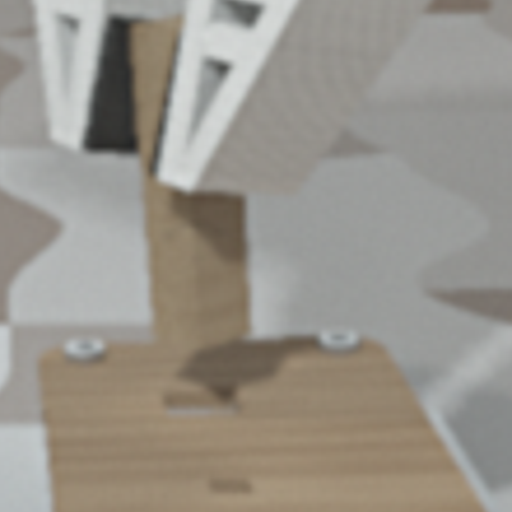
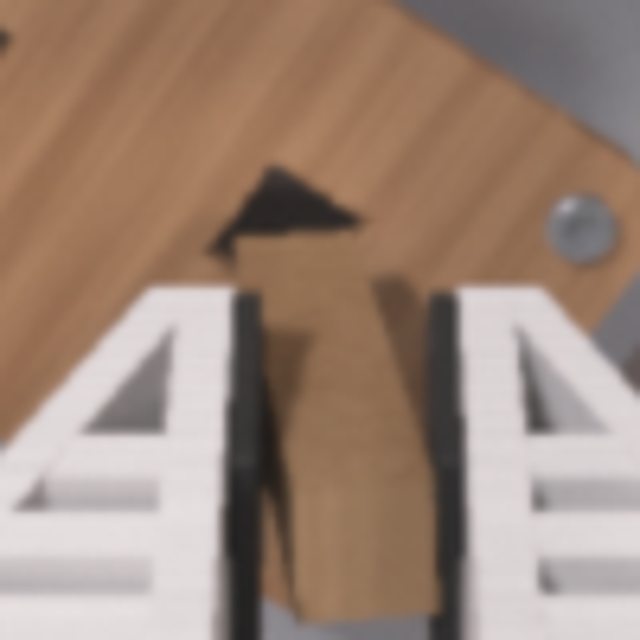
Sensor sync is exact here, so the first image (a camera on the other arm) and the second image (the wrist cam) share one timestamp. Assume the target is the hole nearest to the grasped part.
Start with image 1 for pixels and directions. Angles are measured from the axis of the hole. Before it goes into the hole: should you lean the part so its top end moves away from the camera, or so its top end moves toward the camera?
toward

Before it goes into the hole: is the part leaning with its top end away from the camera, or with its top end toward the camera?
away

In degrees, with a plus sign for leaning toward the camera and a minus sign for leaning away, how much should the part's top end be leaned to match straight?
+1.5°

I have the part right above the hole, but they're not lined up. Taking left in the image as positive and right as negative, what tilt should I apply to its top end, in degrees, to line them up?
-3.1°
